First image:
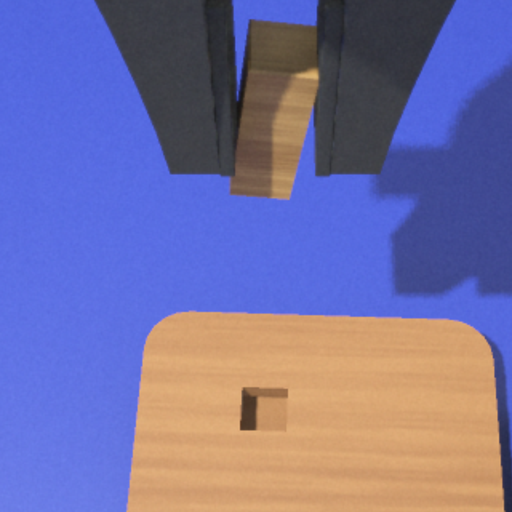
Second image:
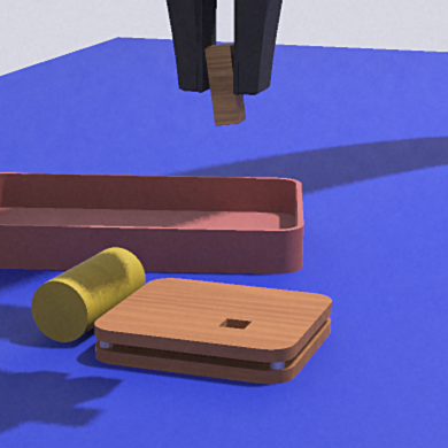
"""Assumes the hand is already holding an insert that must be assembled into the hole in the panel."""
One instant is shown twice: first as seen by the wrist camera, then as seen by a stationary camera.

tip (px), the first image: [259, 174]
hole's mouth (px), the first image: [264, 409]
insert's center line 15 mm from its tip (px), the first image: [272, 105]
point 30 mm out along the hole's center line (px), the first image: [262, 349]
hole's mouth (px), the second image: [235, 323]
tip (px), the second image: [230, 122]
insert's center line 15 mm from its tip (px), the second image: [225, 77]
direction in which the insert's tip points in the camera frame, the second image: [0.12, 0.92, 0.38]
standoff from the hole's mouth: 74.2 mm
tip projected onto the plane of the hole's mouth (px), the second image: [229, 329]
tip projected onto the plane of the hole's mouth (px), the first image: [264, 377]

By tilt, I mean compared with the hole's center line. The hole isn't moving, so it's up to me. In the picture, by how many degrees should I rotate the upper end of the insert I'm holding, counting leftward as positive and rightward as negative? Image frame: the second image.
-8°

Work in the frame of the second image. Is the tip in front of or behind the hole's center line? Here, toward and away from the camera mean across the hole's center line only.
in front

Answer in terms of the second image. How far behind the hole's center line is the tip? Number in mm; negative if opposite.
-7.0

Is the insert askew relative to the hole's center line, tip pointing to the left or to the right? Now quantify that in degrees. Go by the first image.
left, 8 degrees

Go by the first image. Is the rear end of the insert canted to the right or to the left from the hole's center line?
right

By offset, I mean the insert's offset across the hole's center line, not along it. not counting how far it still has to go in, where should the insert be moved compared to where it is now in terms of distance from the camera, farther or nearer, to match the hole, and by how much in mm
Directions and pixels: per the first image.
nearer, 7.3 mm

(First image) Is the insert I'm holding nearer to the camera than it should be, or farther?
It's farther than it should be.
